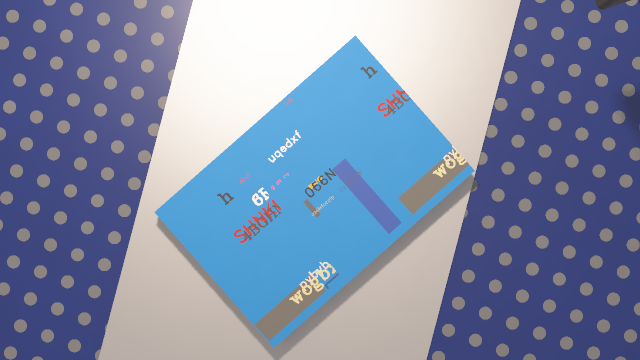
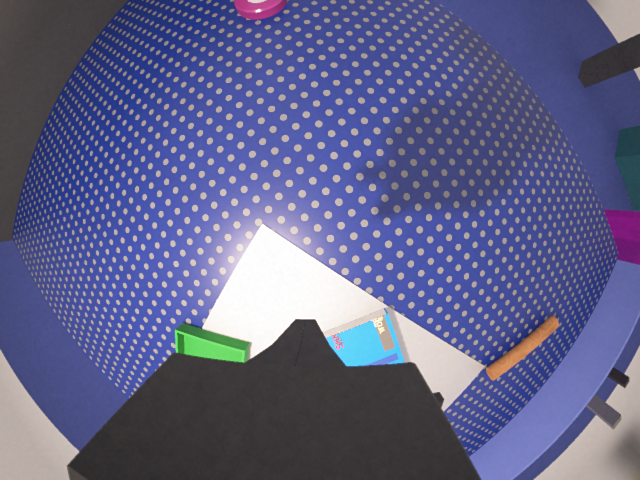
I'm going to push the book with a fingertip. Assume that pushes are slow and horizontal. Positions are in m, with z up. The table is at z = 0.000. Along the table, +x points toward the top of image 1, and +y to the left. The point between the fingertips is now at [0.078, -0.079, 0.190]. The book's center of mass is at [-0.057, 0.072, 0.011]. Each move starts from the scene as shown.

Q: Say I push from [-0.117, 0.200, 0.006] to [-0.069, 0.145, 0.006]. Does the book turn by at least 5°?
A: Yes.

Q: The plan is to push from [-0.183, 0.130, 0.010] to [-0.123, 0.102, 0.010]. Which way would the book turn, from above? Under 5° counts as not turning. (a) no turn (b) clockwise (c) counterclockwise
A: a

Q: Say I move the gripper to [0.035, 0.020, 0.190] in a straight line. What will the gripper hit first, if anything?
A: Nothing

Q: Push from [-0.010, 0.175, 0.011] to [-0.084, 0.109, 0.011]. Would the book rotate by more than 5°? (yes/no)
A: yes

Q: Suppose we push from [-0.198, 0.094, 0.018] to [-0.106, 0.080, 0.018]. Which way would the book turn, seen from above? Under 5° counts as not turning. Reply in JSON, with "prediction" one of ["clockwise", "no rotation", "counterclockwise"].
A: {"prediction": "clockwise"}

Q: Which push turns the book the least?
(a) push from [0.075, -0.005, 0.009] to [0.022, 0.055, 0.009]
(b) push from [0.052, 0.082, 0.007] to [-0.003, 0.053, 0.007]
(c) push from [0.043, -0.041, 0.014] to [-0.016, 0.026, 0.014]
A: (c)

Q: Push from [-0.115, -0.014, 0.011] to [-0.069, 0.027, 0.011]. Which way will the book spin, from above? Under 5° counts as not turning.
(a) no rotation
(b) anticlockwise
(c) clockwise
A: b

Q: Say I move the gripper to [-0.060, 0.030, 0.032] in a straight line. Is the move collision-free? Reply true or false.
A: true
